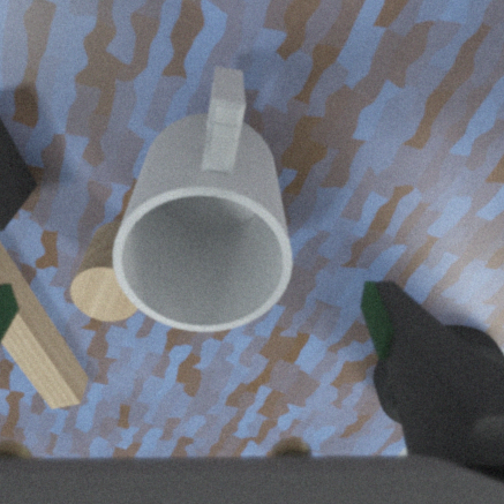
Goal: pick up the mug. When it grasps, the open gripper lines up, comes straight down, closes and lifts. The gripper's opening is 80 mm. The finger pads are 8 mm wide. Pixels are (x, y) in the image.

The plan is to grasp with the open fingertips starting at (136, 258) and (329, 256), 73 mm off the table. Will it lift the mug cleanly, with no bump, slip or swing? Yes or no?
No
